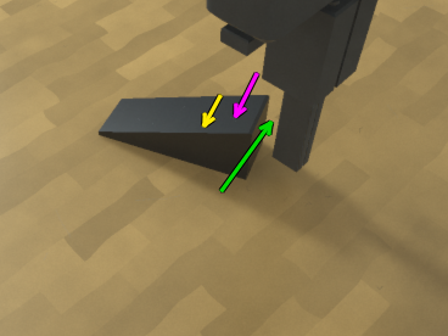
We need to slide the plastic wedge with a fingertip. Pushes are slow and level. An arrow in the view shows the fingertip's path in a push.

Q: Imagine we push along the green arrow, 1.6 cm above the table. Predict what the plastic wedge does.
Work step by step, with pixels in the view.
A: The push goes from [222, 190] to [270, 123].
In the view, it goes mostly up.
The center of mass is at [200, 129]. Projected to the push's height, it's at [201, 124].
The push's line passes right of the center of mass.
Pushing up, right of the center of mass, turns it counterclockwise.
Answer: It slides, and turns counterclockwise by about 40° (seen from above).
